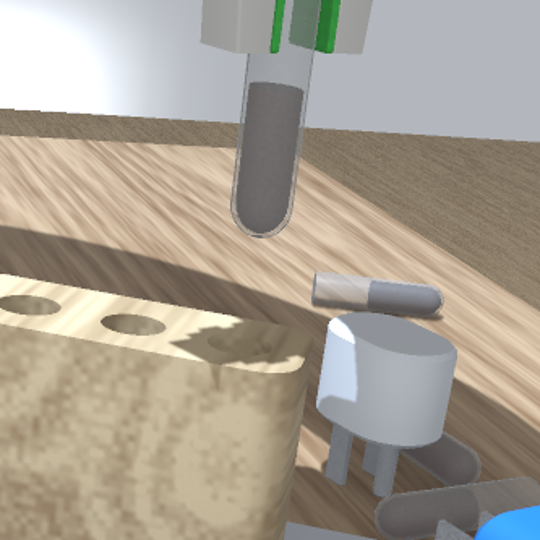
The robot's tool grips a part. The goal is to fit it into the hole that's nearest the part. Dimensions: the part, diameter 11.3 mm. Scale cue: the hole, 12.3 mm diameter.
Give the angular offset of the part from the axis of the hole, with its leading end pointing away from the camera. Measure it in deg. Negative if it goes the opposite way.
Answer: 0.1

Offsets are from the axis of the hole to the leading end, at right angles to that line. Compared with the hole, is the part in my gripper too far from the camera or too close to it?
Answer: It's too far from the camera.

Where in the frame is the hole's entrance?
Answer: (240, 344)

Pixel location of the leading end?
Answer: (257, 236)

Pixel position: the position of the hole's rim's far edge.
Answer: (241, 334)

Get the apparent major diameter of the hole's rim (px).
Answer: 66

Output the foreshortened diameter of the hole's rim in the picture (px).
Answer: 21

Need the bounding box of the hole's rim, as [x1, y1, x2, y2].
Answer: [207, 333, 272, 355]

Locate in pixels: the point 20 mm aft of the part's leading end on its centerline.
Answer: (272, 123)

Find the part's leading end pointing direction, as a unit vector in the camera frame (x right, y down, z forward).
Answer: [-0.12, 0.88, 0.46]

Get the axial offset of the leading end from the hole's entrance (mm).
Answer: 19.8

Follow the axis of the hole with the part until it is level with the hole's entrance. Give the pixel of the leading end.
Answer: (244, 340)

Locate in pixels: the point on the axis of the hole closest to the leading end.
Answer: (253, 239)

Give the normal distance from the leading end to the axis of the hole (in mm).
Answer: 2.6
